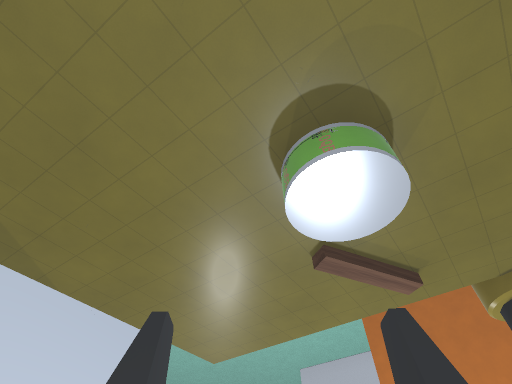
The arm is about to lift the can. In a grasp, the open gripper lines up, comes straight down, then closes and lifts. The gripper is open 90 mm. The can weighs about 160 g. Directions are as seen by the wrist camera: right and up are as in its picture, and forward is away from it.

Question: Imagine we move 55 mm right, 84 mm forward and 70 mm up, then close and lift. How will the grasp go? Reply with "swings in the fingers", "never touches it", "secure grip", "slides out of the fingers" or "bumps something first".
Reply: secure grip

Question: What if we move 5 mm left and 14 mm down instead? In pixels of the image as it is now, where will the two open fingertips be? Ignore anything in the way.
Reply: [158, 352] and [372, 349]

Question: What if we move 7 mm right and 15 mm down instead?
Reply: [188, 354] and [401, 351]
